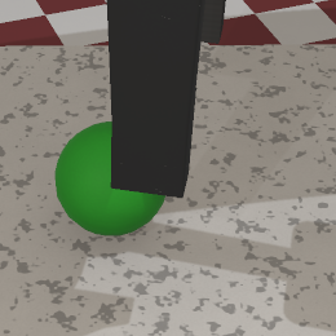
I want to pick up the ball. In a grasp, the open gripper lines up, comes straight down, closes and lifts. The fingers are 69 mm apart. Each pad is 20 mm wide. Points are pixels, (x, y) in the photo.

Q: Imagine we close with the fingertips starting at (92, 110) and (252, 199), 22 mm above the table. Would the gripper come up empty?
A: Yes.
